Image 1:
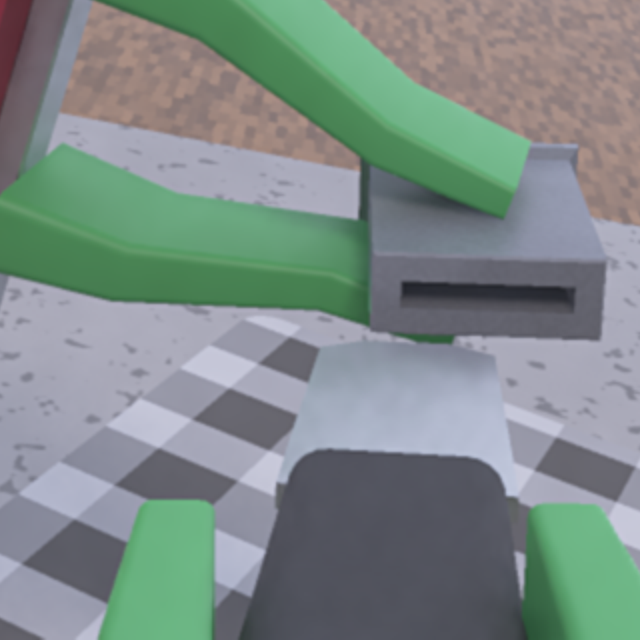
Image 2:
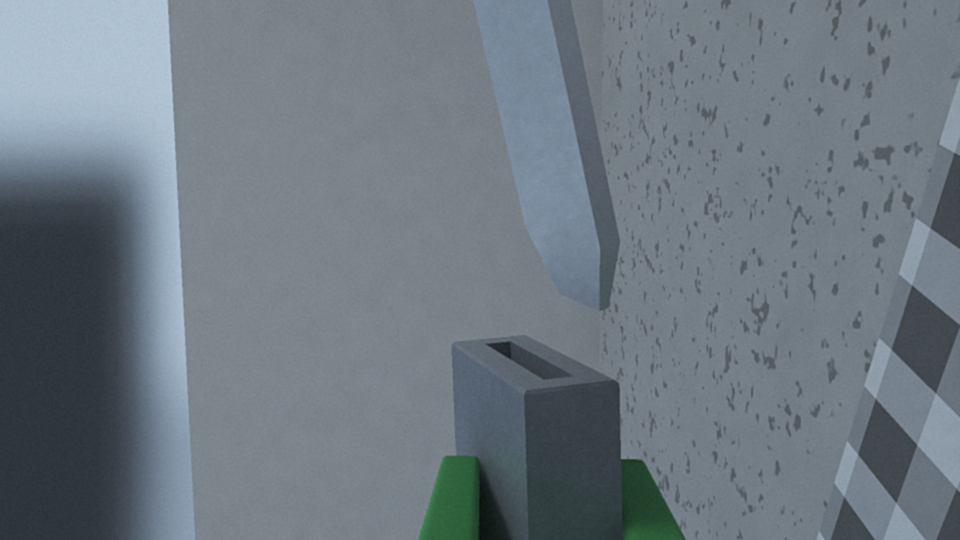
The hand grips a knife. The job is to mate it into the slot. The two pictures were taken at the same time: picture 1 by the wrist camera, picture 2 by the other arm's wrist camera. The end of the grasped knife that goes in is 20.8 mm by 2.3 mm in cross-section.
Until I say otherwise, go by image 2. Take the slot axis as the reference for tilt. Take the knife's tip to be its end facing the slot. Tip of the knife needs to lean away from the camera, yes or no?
No

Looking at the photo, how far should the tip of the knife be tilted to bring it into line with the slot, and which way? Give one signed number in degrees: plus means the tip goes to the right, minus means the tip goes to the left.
-11°

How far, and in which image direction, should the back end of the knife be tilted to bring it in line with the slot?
11° to the right

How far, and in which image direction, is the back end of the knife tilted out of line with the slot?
11° to the left

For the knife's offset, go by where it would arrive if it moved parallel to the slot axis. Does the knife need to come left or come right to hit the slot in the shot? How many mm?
Left, 7.1 mm

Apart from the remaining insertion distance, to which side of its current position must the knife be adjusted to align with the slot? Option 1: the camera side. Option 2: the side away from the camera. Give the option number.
2

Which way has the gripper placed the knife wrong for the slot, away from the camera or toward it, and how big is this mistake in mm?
Toward the camera, 8.3 mm.

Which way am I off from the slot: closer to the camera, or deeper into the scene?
Closer to the camera.
